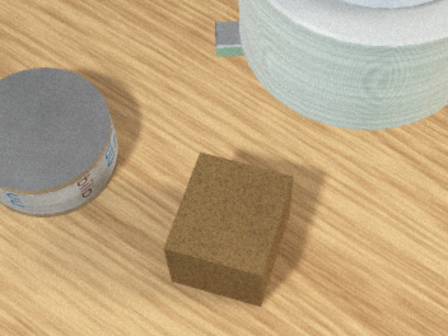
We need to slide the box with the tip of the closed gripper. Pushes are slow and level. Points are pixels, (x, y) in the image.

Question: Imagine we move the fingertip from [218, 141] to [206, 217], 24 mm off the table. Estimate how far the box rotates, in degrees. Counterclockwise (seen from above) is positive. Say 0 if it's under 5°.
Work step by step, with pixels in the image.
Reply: In the image, it goes mostly down.
The center of mass is at [230, 230].
The push's line passes left of the center of mass.
Pushing down, left of the center of mass, turns it counterclockwise.
Answer: 23
